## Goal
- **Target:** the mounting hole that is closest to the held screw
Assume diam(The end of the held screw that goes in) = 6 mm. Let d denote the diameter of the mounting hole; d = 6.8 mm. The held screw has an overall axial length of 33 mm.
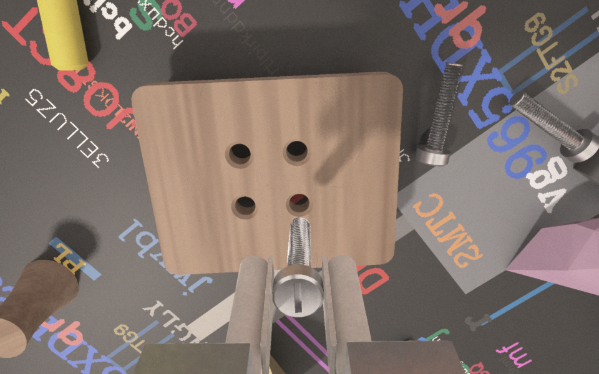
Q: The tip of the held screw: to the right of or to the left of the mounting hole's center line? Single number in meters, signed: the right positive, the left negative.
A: -0.0002

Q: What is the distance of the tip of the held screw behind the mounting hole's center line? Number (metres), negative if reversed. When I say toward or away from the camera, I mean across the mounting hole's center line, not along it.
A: 0.0003

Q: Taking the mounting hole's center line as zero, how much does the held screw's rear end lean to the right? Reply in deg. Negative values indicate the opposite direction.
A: -2
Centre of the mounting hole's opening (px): [299, 204]
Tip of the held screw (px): [300, 225]
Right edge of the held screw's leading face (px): [310, 225]
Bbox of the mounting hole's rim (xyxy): [289, 195, 309, 213]
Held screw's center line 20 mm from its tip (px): [299, 263]
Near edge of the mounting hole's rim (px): [298, 195]
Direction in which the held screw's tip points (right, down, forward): [0.02, -0.38, 0.92]
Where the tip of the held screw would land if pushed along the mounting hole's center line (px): [299, 205]
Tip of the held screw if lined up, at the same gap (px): [300, 224]
